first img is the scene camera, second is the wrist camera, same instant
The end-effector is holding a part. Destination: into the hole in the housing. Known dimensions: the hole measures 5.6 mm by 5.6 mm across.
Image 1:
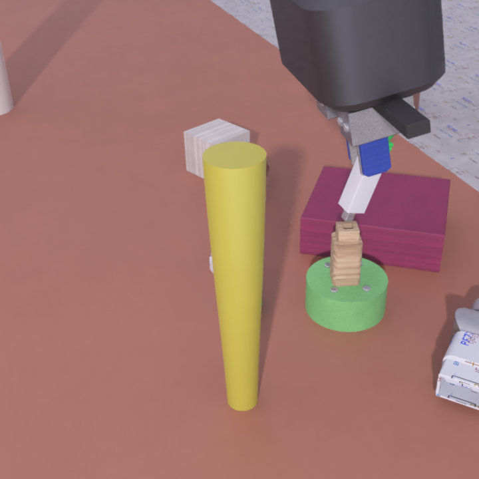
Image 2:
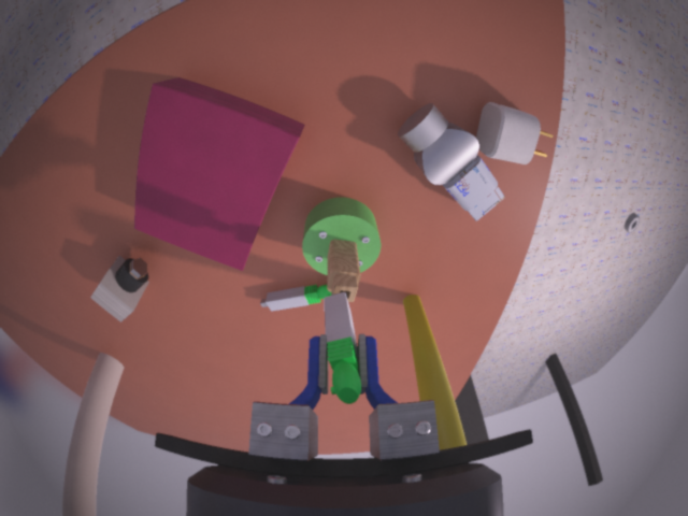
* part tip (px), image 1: x=346, y=219
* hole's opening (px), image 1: x=347, y=226
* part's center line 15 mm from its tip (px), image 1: x=356, y=194
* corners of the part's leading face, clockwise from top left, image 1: x=340, y=216, x=347, y=216, x=352, y=221, x=345, y=221
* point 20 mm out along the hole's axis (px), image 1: x=350, y=192
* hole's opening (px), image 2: x=344, y=294
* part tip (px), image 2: x=336, y=297
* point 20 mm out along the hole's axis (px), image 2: x=346, y=328
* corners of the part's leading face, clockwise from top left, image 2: x=330, y=294, x=340, y=292, x=343, y=300, x=333, y=302
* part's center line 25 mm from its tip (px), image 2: x=340, y=329
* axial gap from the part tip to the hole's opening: 0.0022 m
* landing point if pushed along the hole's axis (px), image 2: x=336, y=294
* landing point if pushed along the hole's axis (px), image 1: x=346, y=222
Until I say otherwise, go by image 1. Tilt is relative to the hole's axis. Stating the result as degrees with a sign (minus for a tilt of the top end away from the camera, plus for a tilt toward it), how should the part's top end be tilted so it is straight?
+4°
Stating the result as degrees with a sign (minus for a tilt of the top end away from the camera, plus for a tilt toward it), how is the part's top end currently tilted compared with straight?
-4°
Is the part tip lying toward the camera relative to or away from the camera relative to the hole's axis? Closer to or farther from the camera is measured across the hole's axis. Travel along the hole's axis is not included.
away
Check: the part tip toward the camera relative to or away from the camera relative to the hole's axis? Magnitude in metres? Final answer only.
0.0037 m away
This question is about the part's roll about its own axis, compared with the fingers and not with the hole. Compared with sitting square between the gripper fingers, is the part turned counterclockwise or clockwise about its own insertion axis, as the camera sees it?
Counterclockwise
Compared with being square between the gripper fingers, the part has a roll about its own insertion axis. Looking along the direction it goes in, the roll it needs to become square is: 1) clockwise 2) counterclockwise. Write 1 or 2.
1
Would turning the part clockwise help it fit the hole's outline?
Yes.
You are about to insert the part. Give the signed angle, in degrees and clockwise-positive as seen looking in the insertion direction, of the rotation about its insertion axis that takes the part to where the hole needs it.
+23°
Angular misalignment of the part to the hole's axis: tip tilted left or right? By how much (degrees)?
17 degrees left
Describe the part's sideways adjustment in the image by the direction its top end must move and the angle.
Left, 17°
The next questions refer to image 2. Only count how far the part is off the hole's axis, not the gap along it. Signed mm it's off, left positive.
3.7 mm
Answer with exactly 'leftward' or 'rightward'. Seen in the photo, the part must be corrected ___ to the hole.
rightward
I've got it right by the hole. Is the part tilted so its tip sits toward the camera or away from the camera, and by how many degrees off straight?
Tip away from the camera, 18°
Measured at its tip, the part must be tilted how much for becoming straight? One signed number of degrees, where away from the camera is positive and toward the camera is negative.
-18°
